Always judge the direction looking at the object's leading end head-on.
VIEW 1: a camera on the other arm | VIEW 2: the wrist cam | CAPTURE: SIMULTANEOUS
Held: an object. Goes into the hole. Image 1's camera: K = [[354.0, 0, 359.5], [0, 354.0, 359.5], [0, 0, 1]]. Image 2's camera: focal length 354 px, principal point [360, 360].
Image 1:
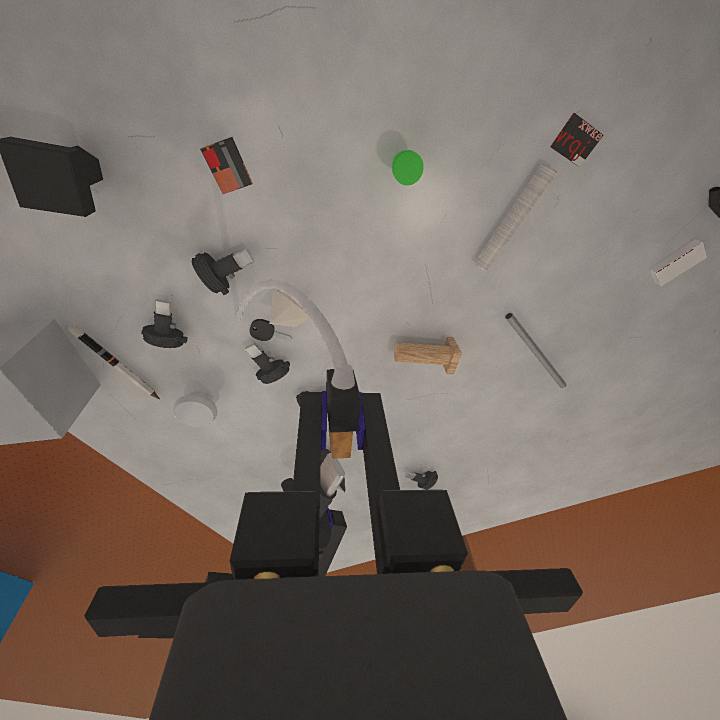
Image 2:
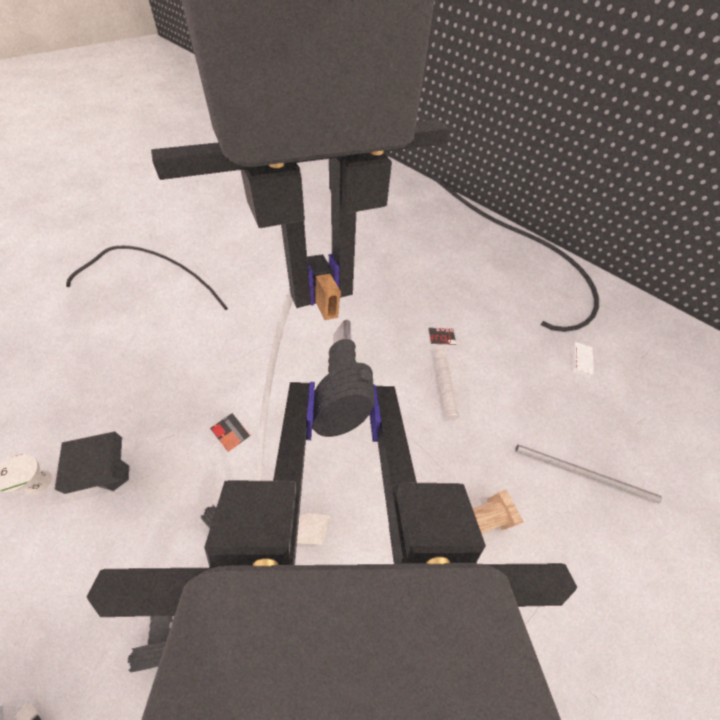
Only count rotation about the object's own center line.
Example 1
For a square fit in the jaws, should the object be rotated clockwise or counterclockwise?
clockwise
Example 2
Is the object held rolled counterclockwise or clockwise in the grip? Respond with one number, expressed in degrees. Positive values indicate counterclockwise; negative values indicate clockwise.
23
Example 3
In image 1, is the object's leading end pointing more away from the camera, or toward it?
toward
